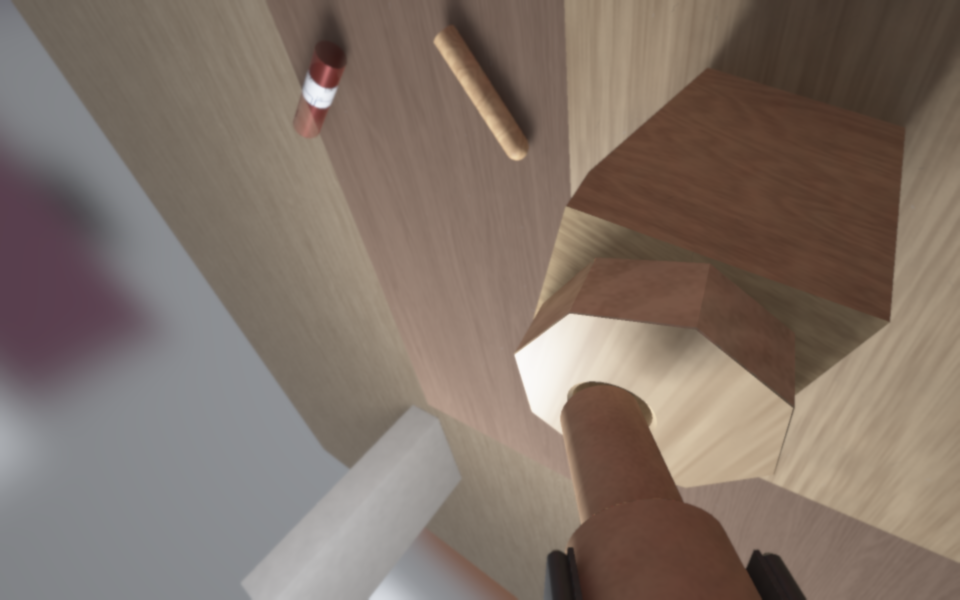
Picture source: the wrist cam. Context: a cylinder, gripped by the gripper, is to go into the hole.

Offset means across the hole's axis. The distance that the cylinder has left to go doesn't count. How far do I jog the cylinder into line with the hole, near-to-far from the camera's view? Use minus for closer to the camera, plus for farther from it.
+13.5 mm
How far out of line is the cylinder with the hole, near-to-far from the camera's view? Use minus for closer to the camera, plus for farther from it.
-13.5 mm
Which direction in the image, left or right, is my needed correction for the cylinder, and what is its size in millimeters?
Right, 2.8 mm
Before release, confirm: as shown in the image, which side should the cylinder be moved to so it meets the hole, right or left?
Right
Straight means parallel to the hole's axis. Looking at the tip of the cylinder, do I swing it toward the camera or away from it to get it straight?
Toward
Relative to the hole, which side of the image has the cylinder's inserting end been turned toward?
Left
